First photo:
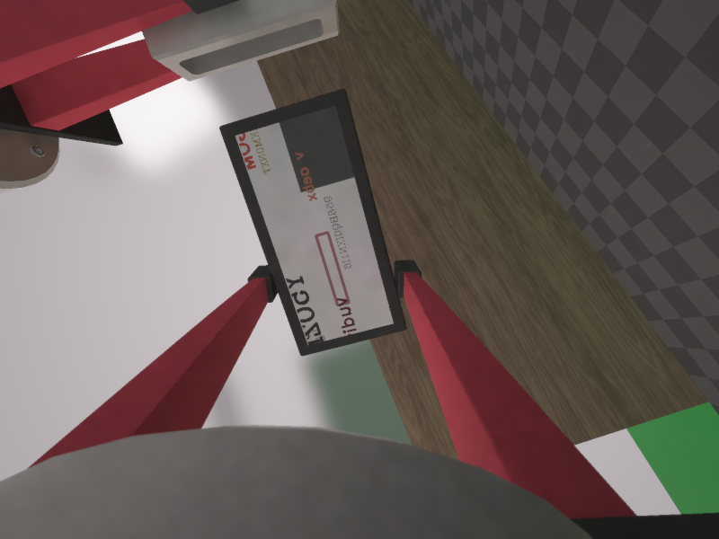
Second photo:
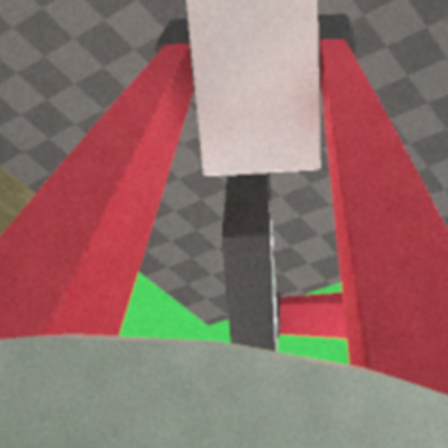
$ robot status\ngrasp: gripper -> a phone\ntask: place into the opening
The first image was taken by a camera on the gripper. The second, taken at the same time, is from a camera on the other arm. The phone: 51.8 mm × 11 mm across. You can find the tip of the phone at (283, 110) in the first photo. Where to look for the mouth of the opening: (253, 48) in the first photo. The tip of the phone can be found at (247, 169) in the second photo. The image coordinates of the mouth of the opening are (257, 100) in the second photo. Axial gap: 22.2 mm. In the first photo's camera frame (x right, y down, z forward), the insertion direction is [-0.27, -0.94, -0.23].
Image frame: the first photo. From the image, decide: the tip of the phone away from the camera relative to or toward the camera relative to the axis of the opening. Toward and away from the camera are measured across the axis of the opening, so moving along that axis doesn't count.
away
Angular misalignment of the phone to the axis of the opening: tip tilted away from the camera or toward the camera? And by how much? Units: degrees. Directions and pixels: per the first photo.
0°
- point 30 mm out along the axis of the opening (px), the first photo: (279, 131)
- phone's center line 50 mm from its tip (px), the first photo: (320, 230)
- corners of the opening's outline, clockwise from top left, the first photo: (176, 62), (321, 17), (324, 35), (194, 75)
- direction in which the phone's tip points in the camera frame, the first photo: [-0.27, -0.93, -0.24]
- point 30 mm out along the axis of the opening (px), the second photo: (263, 202)
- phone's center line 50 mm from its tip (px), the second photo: (256, 316)
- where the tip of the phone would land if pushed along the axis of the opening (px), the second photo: (242, 94)
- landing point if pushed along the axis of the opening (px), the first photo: (265, 50)
